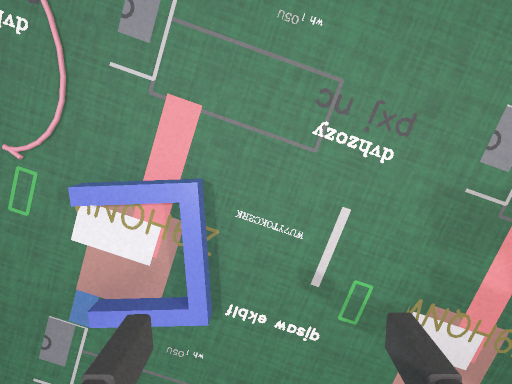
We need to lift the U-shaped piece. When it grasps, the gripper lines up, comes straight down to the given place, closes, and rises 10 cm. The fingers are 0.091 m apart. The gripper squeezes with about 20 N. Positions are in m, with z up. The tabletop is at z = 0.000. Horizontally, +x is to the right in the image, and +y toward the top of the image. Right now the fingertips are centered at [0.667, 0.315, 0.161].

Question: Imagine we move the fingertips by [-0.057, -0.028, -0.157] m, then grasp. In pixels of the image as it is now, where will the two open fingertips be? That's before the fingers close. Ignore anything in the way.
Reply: [150, 250] and [252, 249]

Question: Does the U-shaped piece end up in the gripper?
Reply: Yes
